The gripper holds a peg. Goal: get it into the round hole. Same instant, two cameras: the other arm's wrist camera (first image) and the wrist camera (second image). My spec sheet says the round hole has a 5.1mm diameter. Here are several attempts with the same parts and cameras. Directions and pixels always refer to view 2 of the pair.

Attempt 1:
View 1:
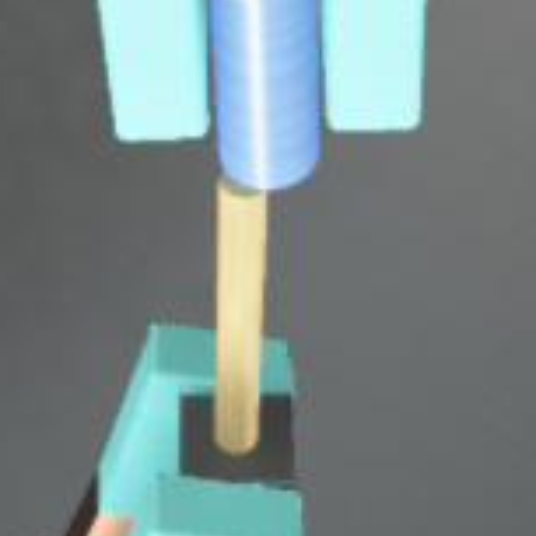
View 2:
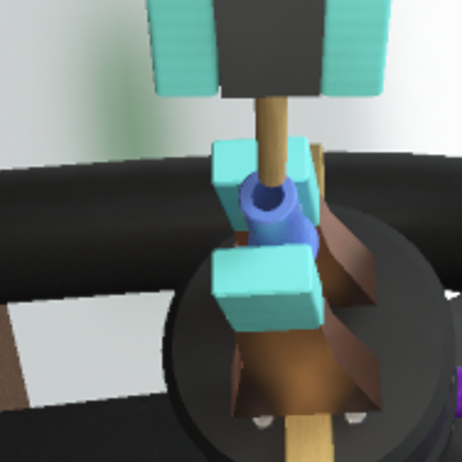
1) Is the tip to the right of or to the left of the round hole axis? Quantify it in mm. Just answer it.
1.8 mm right

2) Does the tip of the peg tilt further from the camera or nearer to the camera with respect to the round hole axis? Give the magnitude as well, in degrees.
2° nearer

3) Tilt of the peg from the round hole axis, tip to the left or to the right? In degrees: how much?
6° left

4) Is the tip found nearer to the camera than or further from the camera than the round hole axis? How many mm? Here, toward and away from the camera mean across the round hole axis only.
2.1 mm further
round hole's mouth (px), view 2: [267, 195]
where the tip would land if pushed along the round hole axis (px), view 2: [273, 179]
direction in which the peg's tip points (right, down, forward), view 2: [-0.03, 0.43, 0.90]

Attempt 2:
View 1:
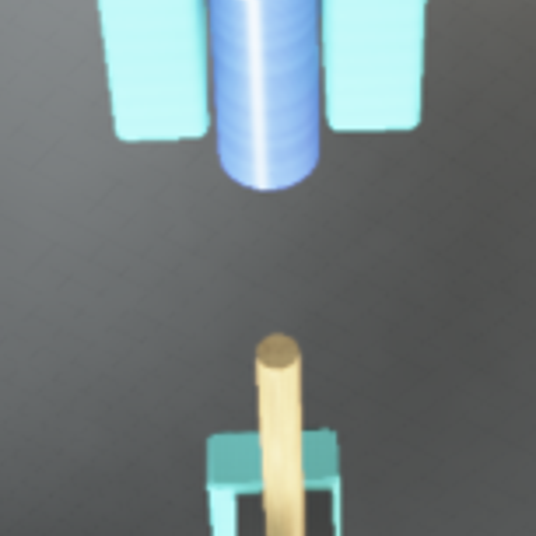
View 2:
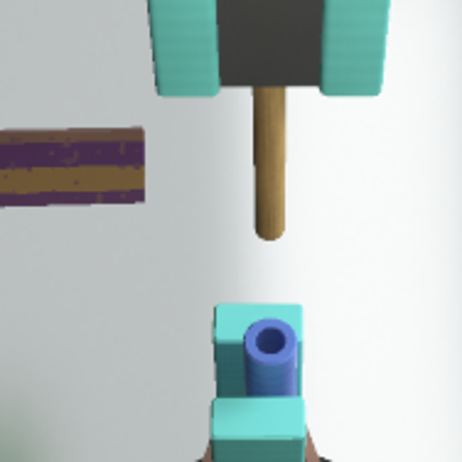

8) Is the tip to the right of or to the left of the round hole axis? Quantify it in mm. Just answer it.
0.0 mm

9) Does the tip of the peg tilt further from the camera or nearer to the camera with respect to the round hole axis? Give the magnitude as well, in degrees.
0°

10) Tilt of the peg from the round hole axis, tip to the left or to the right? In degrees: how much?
0°

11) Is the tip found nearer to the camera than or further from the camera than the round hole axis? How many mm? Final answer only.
0.0 mm
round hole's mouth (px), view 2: [270, 340]
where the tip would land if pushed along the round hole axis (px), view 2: [270, 340]
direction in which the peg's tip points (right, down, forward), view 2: [-0.03, 0.64, 0.77]

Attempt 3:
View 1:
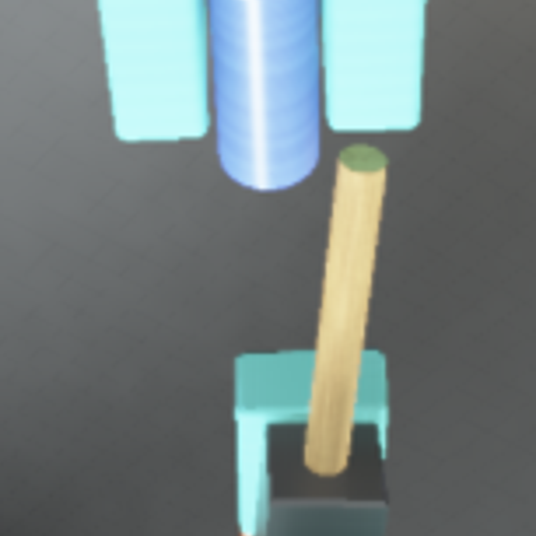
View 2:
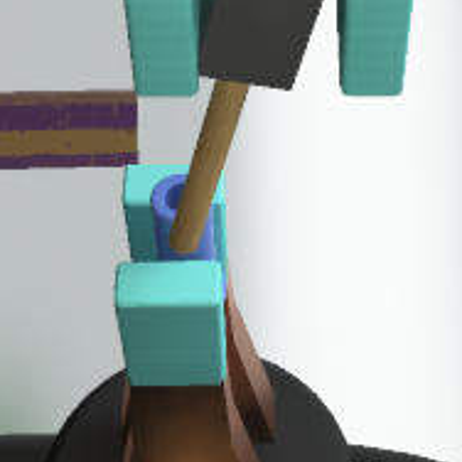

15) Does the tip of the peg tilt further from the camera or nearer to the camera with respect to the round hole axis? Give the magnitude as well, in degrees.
5° nearer

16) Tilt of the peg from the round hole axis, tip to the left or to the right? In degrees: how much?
14° left

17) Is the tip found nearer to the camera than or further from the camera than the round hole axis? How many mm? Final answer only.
8.7 mm nearer
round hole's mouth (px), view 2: [180, 196]
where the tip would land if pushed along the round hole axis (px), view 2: [183, 245]
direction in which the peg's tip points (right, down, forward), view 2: [-0.27, 0.69, 0.68]

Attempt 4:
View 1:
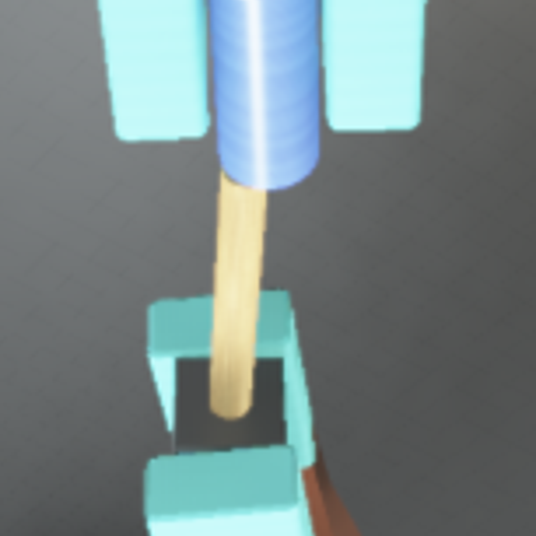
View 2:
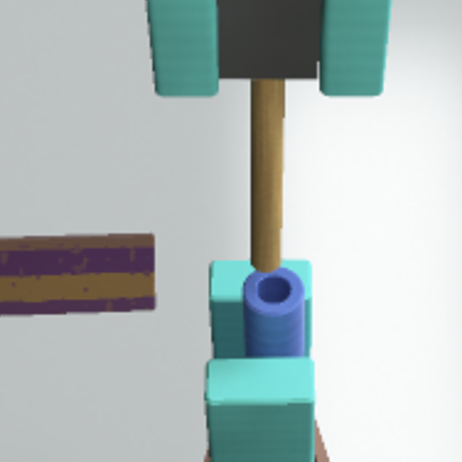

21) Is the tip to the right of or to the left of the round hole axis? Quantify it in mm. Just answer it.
1.0 mm left

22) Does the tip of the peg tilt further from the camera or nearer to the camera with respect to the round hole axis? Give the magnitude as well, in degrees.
4° nearer

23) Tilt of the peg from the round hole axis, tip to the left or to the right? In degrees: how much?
1° left

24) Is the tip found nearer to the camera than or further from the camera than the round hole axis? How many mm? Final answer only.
2.4 mm further
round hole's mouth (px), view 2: [273, 289]
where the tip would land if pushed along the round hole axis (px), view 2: [266, 276]
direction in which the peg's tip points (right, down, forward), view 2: [-0.04, 0.76, 0.65]
